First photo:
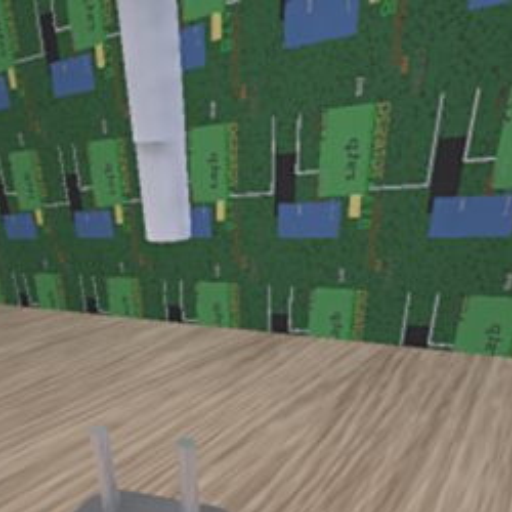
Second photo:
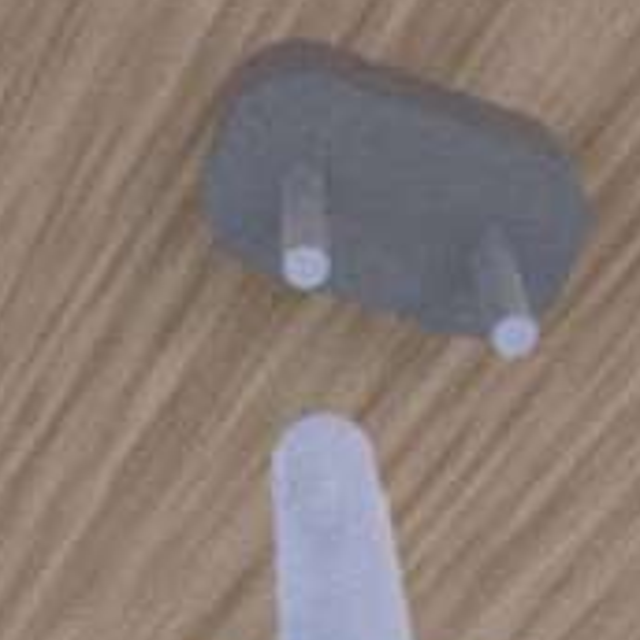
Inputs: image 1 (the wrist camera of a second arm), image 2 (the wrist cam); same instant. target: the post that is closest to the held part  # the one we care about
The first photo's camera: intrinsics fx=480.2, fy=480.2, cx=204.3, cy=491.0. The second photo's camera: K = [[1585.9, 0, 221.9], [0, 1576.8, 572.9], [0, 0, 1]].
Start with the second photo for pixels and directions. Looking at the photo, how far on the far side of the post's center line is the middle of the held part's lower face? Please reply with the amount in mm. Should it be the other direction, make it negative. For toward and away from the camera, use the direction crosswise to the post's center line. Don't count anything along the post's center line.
-2
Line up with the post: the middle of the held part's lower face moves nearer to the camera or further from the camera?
further
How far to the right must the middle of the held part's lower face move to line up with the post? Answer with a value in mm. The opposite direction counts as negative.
0
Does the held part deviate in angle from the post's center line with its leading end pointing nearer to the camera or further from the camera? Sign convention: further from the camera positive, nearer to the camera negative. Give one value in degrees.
+6
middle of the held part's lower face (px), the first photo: (169, 237)
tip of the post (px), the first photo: (185, 442)
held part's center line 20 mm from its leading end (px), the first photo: (159, 137)
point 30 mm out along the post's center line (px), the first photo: (178, 346)
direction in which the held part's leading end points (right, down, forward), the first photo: [0.06, 0.79, 0.61]
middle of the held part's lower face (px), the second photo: (322, 459)
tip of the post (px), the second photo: (306, 267)
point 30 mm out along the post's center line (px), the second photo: (312, 365)
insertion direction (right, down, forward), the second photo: [0.02, -0.57, 0.82]
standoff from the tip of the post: 57 mm
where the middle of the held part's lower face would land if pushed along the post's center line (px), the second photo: (308, 252)
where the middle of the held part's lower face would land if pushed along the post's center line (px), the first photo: (184, 446)
